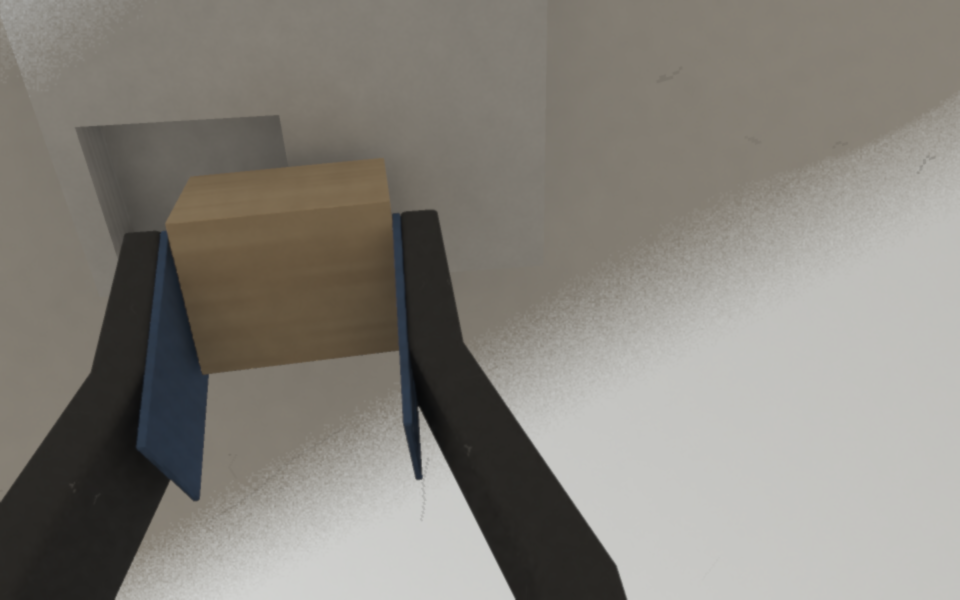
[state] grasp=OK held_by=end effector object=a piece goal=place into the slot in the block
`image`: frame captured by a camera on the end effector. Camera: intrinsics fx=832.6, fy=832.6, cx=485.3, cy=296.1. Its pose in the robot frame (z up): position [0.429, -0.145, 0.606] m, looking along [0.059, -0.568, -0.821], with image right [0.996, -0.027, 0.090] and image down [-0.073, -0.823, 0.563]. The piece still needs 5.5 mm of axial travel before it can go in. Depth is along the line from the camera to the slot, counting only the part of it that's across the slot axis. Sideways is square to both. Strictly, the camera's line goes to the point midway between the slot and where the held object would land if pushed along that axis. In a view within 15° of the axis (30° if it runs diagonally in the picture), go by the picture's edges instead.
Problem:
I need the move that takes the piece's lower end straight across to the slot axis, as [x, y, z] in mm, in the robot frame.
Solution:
[-16.9, 6.7, 0.0]
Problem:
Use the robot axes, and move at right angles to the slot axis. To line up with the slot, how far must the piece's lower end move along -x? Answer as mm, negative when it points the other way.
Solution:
16.9
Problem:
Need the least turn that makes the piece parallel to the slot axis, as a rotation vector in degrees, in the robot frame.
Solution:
[8, -4, 0]
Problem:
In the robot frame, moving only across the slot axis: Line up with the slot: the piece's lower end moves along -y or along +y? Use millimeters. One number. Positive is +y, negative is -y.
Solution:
6.7
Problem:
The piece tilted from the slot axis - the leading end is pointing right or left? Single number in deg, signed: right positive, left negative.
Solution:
0
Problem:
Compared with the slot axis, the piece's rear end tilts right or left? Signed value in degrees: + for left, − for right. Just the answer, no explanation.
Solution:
0
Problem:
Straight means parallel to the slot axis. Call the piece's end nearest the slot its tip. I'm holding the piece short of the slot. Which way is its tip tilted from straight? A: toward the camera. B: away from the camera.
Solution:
B
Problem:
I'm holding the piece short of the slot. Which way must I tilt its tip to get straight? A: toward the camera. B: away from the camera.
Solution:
A
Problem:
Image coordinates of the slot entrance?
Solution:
(195, 192)
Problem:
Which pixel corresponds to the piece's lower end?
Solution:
(300, 236)
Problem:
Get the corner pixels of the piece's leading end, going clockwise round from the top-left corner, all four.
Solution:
(190, 176), (383, 157), (399, 291), (220, 311)
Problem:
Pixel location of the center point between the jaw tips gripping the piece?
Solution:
(296, 263)
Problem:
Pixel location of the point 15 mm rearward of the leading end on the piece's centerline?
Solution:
(295, 273)
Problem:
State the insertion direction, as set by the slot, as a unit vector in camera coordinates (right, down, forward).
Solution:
[-0.09, -0.56, 0.82]
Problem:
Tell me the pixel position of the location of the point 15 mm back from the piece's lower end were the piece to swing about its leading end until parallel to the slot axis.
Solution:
(290, 286)
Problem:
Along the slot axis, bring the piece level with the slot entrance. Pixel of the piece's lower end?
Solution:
(302, 220)
